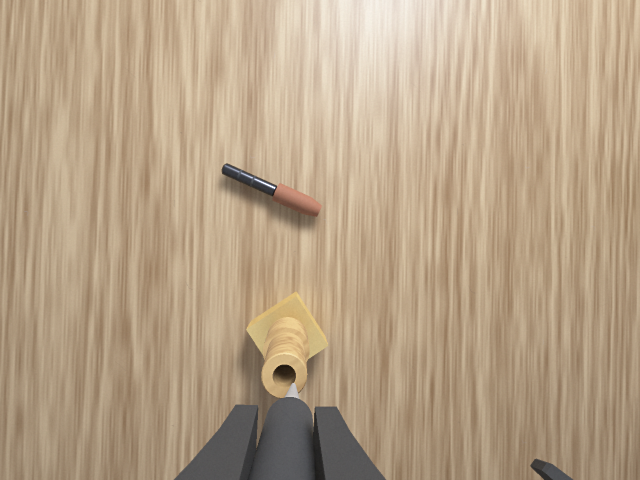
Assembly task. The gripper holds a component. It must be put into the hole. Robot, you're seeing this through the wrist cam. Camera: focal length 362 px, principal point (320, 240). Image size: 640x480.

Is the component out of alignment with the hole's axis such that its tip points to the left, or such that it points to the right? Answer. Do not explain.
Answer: Right
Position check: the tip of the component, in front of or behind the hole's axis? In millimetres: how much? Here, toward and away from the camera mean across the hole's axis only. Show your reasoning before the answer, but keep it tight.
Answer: Tip at (293, 385), hole at (284, 376)
Gap along the axis ≈ 8.6 mm
Pushed straight in, it lands at (293, 375)
Its miss has a component of 0.7 px toward the viewer
Scale that way ≈ 2.96 px/mm
Offset = 0.7 / 2.96 = 0.2 mm
So: In front, 0.2 mm
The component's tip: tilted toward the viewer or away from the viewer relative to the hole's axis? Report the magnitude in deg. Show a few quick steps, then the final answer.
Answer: If it were straight, the component would be seen about 21° from end-on
It's seen about 16° from end-on
Its tail end leans 21 - 16 = 5° toward the viewer, so its tip points away from the viewer
So: Away, 5 degrees
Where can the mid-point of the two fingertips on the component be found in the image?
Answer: (285, 434)
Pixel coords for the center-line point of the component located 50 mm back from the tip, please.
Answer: (283, 466)
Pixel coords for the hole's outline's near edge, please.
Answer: (284, 364)
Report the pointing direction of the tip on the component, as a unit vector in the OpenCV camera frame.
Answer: [-0.04, 0.11, 0.99]
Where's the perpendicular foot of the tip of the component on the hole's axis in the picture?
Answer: (283, 385)
